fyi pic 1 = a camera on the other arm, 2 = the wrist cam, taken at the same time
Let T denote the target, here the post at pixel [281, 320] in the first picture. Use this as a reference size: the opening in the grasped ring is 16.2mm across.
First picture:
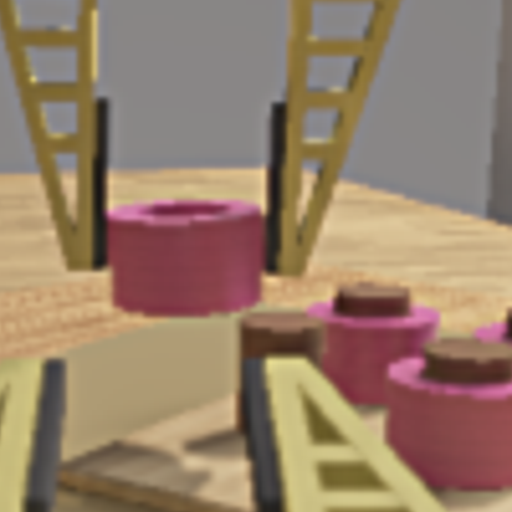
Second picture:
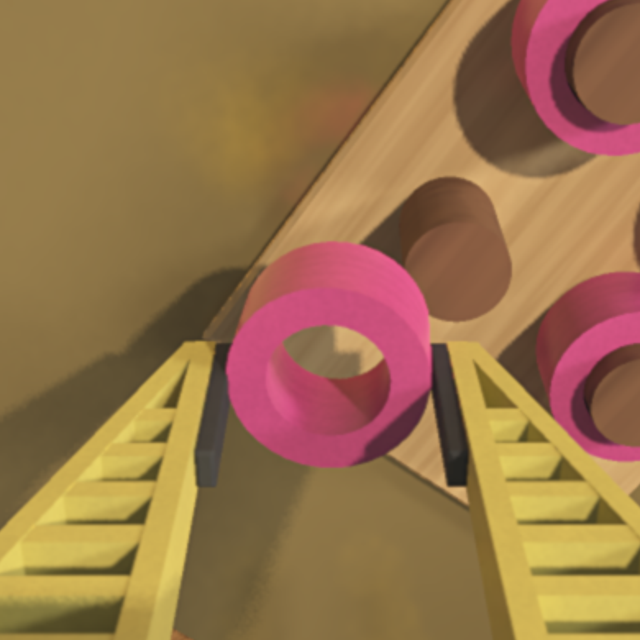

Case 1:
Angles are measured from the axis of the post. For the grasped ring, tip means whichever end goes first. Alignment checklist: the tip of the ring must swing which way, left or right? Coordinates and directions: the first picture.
left
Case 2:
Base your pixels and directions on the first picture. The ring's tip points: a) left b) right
b
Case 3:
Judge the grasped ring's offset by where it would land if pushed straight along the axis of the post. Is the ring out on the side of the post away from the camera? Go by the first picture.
No
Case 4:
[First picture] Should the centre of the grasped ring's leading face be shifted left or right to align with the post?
Right
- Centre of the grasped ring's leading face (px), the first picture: (186, 301)
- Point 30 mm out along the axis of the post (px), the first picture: (287, 149)
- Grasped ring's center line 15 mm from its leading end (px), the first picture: (184, 214)
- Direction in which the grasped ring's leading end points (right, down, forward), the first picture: [0.04, 0.96, 0.29]
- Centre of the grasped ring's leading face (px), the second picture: (336, 328)
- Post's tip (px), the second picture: (457, 273)
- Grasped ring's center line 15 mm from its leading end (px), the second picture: (328, 378)
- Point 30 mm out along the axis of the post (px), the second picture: (478, 371)
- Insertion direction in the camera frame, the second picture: [0.02, -0.48, 0.88]
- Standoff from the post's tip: 4.6 mm
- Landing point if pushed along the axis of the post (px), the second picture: (336, 314)
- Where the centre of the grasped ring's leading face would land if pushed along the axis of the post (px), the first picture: (186, 327)
